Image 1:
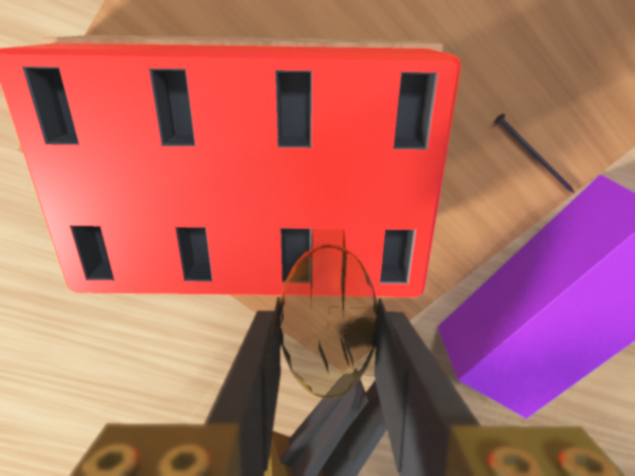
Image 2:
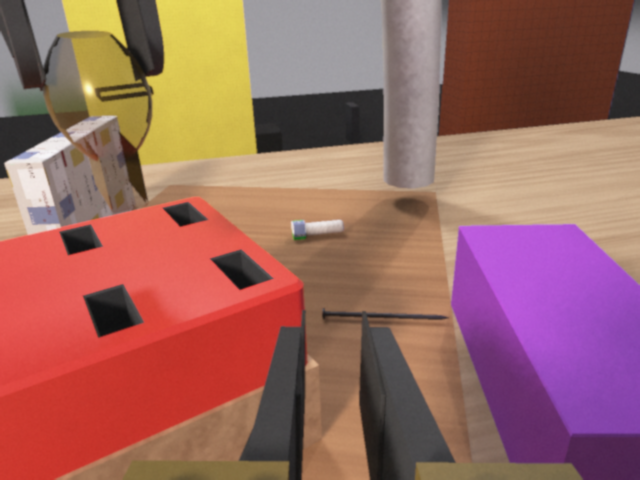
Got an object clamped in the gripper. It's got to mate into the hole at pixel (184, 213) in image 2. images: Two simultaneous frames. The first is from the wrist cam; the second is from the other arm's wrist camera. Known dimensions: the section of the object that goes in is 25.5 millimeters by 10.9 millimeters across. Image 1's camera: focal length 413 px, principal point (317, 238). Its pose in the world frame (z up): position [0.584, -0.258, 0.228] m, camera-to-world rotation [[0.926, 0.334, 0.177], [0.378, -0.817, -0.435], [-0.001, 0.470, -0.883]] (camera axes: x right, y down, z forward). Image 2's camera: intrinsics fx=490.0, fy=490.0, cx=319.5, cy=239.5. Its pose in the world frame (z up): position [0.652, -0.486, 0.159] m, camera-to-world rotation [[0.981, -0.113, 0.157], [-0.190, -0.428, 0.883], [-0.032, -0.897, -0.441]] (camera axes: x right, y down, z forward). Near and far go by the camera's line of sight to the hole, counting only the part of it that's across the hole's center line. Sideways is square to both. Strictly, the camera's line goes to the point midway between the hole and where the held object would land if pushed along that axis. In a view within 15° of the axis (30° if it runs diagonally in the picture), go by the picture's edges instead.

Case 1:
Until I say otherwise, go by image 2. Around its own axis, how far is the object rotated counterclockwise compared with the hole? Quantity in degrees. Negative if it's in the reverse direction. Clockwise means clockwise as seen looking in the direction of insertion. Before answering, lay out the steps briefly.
Across its tip, its midline runs from (105, 200) to (137, 193)
Matched to the hole, that would run from (105, 200) to (137, 193)
So it's rolled about 0°
Answer: 0

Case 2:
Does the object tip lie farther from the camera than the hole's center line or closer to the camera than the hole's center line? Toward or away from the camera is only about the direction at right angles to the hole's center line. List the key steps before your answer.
Image 2: tip at (121, 196), hole at (184, 213)
Image 1: tip at (327, 259), hole at (414, 112)
Let g be the gap along the axis, d the offset away from image 2's camera, and s the offset to the right in image 2
s ≈ -21.2 mm
In image 2 it looks 8.3 mm out along the axis: 0.93 g + 0.37 d + 0.02 s = 8.3
In image 1 it looks 54.8 mm across the axis (down is positive): -0.89 d - 0.46 s = 54.8
Solving: g = 29.5 mm, d = -50.6 mm
Answer: closer

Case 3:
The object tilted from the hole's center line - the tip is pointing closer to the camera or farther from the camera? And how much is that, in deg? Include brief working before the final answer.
Tip at (121, 196)
30 mm back along its center line: (100, 103)
If it were straight, that would be at (100, 102)
The difference has a component of 0.8 px closer to the camera
At about 0.57 px/mm, that's 0.8 / 0.57 = 1.4 mm
Its tail end leans asin(1.4 / 30) = 3° that way, so its tip points farther from the camera
Answer: farther, 3 degrees

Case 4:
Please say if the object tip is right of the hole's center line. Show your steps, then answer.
Tip at (121, 196), hole at (184, 213)
Gap along the axis ≈ 29.5 mm
Pushed straight in, it lands at (139, 275)
Its miss has a component of 55.0 px left
Scale that way ≈ 2.6 px/mm
Offset = 55.0 / 2.6 = 21.2 mm
Answer: no
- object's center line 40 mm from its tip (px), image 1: (328, 341)
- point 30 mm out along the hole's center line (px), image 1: (435, 132)
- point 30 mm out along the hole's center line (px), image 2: (173, 148)
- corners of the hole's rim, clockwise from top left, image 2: (163, 207), (187, 201), (207, 219), (181, 226)
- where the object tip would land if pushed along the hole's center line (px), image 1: (325, 222)
